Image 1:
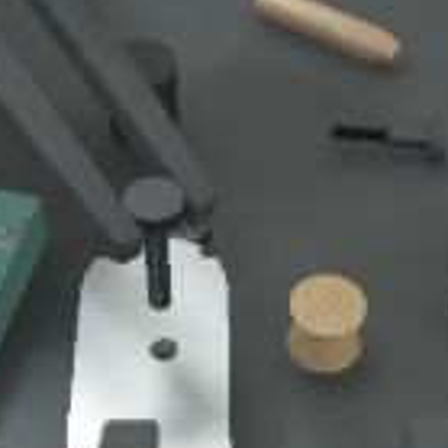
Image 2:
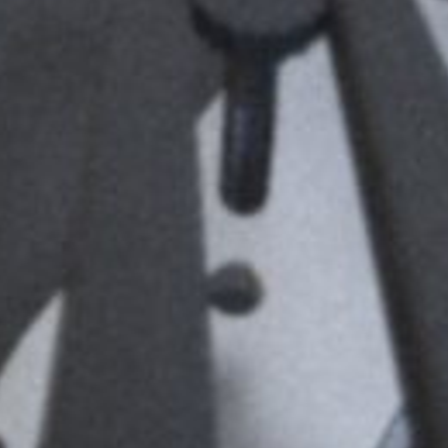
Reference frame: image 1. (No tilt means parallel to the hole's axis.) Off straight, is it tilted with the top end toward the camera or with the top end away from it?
Top away
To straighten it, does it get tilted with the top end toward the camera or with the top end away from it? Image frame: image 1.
Top toward
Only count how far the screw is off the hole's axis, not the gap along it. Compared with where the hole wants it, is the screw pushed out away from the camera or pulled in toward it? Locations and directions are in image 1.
Pushed out
